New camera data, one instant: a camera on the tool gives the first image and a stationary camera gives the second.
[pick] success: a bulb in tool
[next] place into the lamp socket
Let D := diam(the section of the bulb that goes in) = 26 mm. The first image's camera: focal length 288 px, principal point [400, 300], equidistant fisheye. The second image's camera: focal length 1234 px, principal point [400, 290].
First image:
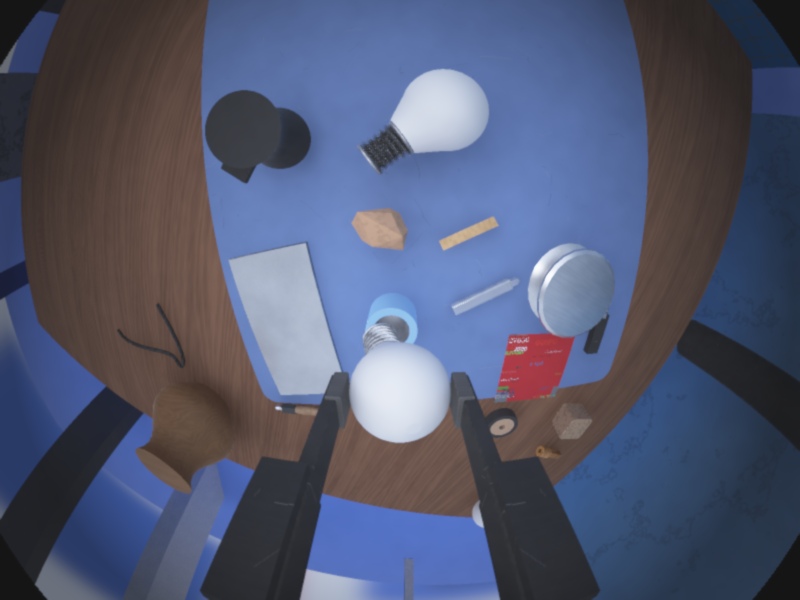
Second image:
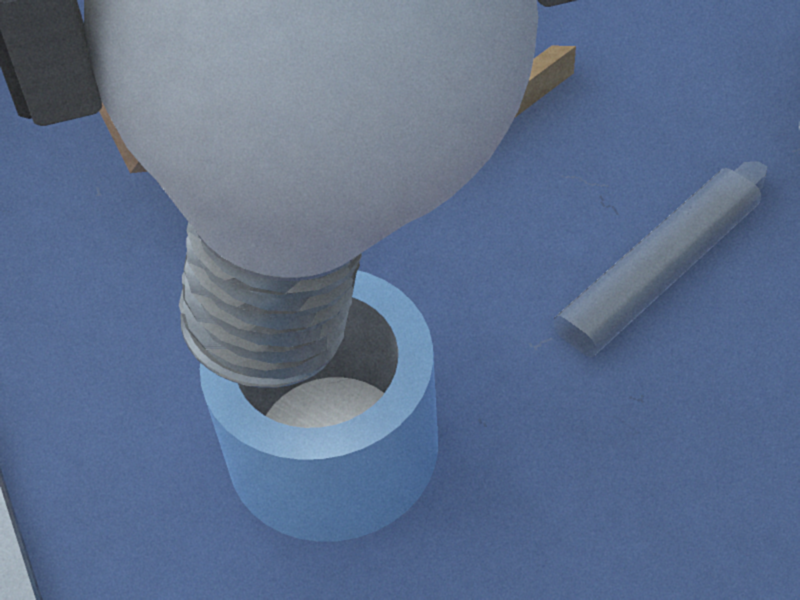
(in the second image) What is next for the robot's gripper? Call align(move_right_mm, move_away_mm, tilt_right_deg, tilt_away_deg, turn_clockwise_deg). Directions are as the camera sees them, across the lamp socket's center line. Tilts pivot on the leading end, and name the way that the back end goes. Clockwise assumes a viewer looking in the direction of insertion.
align(7.6, -0.2, -15, -1, 0)
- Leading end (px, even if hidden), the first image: [380, 338]
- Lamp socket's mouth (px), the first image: [391, 331]
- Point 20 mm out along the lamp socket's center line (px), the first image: [390, 346]
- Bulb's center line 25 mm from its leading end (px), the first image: [387, 358]
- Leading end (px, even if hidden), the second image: [260, 326]
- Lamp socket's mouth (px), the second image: [316, 357]
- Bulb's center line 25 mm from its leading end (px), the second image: [280, 213]
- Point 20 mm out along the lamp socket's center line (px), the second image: [302, 281]
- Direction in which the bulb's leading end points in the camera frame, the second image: [-0.19, 0.66, 0.73]
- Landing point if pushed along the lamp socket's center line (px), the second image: [270, 366]
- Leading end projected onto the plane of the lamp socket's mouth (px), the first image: [381, 330]

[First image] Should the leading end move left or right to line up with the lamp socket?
Right

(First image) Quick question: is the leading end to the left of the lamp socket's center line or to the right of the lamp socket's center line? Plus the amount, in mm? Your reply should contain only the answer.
7.6 mm left
